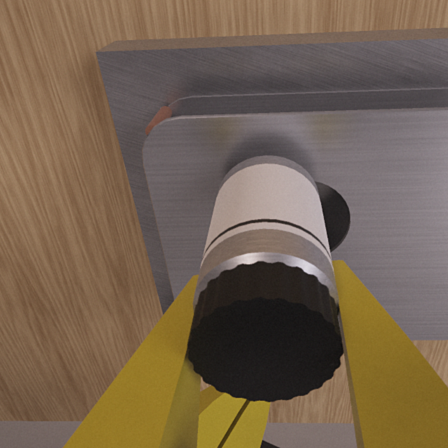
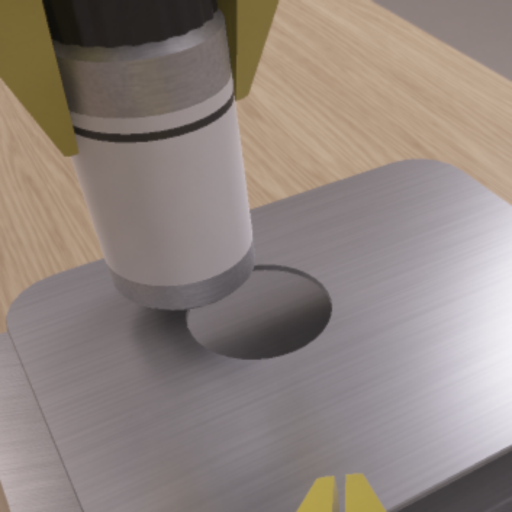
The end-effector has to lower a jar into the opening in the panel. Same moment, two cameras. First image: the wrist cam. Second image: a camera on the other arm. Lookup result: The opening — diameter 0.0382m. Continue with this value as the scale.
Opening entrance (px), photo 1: [302, 223]
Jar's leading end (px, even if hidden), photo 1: [268, 200]
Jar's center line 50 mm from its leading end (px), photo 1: [266, 292]
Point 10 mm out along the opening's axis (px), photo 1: [303, 237]
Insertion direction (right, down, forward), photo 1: [0.02, -0.58, 0.82]
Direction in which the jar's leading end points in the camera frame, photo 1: [0.01, -0.57, 0.82]
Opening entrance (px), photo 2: [259, 308]
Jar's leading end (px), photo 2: [185, 270]
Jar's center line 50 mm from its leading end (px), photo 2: [138, 63]
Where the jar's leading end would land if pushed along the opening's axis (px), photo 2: [191, 294]
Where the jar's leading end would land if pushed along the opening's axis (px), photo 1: [268, 190]

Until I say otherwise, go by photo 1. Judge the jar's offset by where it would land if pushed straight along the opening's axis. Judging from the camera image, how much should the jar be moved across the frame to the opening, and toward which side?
13 mm toward the right

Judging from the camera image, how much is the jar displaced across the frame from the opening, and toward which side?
13 mm toward the left

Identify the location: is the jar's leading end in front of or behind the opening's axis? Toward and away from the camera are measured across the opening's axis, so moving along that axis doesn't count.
In front

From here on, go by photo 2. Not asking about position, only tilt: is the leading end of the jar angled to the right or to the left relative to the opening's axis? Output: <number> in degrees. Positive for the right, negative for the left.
0
